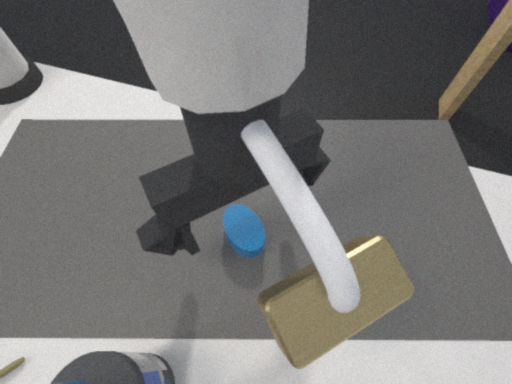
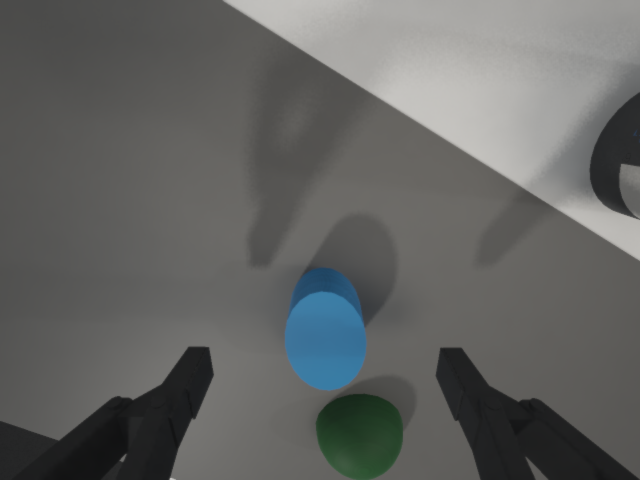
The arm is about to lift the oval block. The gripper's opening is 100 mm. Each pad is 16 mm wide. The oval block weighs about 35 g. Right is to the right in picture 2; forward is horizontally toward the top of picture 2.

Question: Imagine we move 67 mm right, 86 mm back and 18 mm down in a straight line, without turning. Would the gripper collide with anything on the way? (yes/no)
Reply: yes
